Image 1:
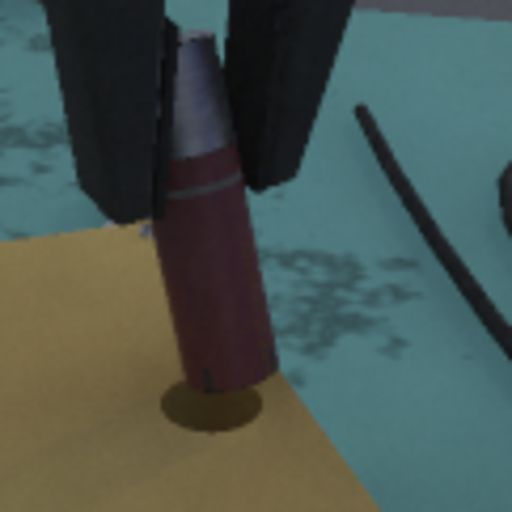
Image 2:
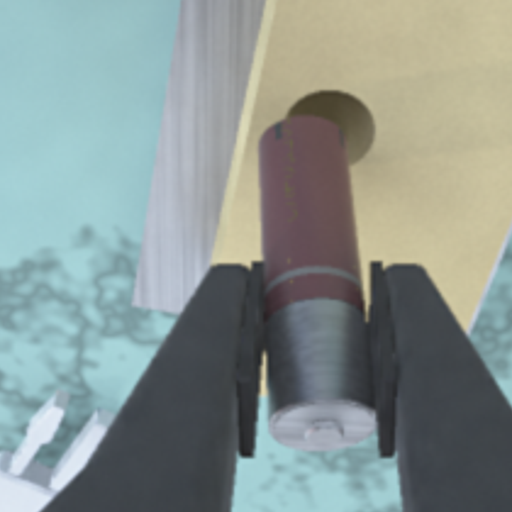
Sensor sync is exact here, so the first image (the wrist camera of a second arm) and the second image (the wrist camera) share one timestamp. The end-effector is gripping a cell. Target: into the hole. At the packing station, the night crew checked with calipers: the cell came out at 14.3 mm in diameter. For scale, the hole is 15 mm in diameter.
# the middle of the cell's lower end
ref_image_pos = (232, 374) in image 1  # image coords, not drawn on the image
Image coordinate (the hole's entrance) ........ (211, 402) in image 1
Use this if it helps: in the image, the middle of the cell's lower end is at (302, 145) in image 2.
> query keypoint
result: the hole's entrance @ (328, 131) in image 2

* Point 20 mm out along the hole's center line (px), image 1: (212, 284)
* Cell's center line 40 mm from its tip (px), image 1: (177, 111)
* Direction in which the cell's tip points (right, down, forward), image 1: [0.18, 0.93, 0.31]
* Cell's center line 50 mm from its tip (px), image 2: (323, 427)
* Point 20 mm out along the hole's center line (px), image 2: (330, 199)
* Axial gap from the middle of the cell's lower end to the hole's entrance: 0.003 m
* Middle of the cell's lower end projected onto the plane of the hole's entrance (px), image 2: (302, 136)
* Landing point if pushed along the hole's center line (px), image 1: (232, 391)

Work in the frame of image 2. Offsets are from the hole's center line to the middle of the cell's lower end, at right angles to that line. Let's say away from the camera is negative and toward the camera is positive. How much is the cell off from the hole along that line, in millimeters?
-1 mm

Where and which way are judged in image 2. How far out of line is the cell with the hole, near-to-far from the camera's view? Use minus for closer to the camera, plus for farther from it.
+1 mm

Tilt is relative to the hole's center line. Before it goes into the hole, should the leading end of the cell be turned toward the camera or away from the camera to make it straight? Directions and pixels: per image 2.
away

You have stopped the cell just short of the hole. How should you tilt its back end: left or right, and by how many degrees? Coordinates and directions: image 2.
Left, 4°

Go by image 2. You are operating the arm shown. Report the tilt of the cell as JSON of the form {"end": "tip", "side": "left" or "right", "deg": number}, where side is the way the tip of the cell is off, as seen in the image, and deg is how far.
{"end": "tip", "side": "left", "deg": 4}
